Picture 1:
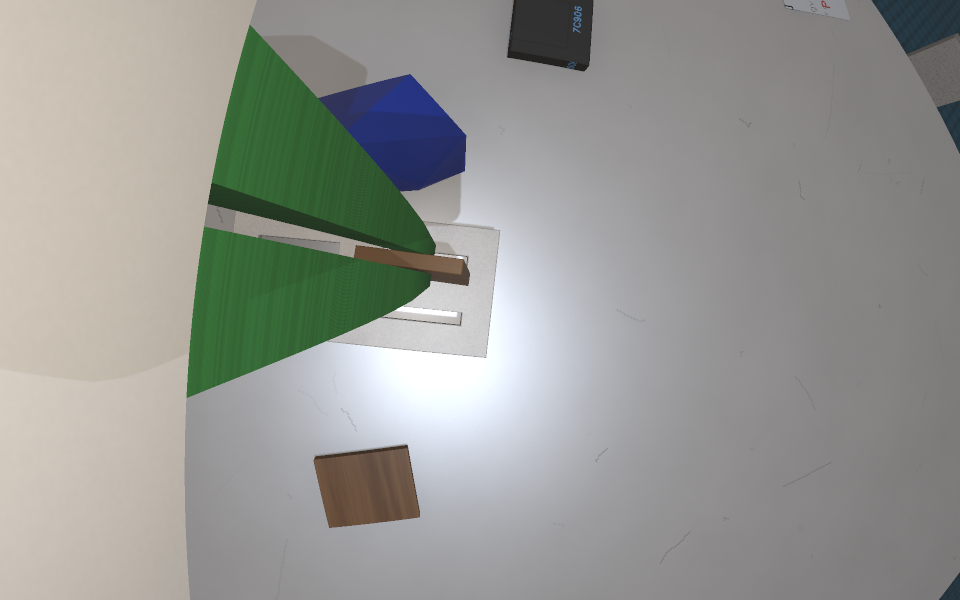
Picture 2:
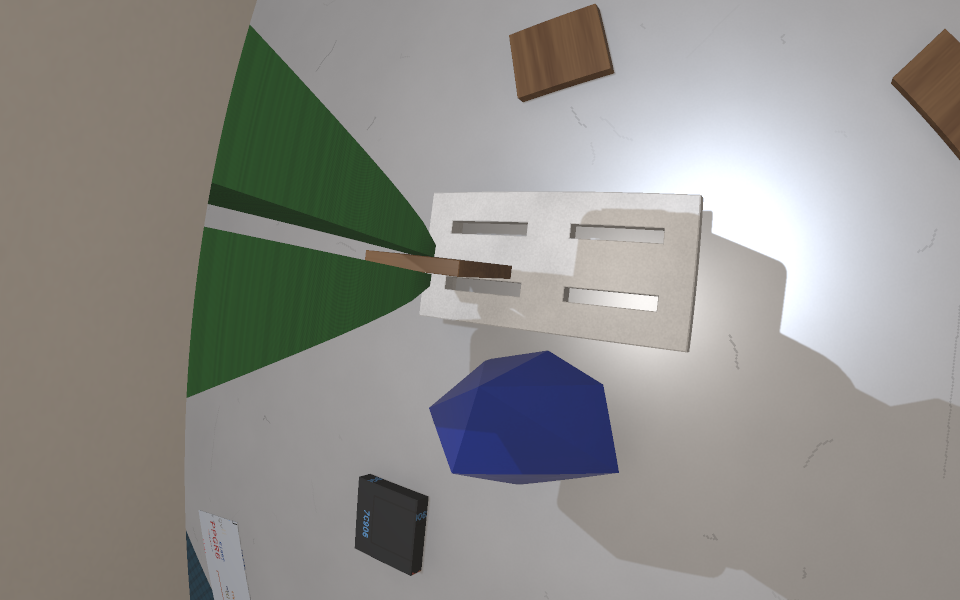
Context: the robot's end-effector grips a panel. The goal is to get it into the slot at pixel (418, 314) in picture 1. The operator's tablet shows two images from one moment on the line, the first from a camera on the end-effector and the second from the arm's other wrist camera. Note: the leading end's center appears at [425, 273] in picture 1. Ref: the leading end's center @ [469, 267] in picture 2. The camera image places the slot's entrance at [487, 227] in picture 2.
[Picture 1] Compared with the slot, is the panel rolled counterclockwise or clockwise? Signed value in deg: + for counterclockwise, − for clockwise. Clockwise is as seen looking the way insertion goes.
-2
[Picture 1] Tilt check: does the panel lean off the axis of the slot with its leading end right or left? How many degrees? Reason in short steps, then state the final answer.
Leading end at [425, 273]
30 mm back along its center line: [412, 263]
If it were straight, that would be at [426, 272]
The difference has a component of 13.3 px left
At about 3.26 px/mm, that's 13.3 / 3.26 = 4.1 mm
Its tail end leans asin(4.1 / 30) = 8° that way, so its leading end points right
So: right, 8°
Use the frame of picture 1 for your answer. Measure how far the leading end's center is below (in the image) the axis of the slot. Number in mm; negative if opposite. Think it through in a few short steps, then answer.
Leading end at [425, 273], slot at [418, 314]
Gap along the axis ≈ 7.7 mm
Pushed straight in, it lands at [425, 274]
Its miss has a component of 40.8 px toward the top of the picture
Scale that way ≈ 2.66 px/mm
Offset = 40.8 / 2.66 = 15.3 mm
So: -15.3
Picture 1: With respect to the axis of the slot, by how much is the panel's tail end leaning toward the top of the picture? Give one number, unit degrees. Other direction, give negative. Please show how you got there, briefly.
Leading end at [425, 273]
30 mm back along its center line: [412, 263]
If it were straight, that would be at [426, 272]
The difference has a component of 8.6 px toward the top of the picture
At about 3.26 px/mm, that's 8.6 / 3.26 = 2.6 mm
Its tail end leans asin(2.6 / 30) = 5° that way, so its leading end points toward the bottom of the picture
So: +5
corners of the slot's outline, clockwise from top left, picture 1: [376, 303], [462, 312], [460, 325], [375, 316]
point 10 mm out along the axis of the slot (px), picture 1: [418, 316]
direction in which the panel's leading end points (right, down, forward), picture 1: [0.02, 0.04, 1.00]
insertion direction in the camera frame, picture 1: [-0.12, -0.04, 0.99]
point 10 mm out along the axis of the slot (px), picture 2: [472, 222]
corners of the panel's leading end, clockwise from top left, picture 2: [430, 256], [512, 265], [510, 279], [429, 268]
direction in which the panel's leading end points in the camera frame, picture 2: [0.40, -0.03, 0.92]
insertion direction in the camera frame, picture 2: [0.52, 0.06, 0.85]
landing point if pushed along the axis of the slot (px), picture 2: [480, 269]
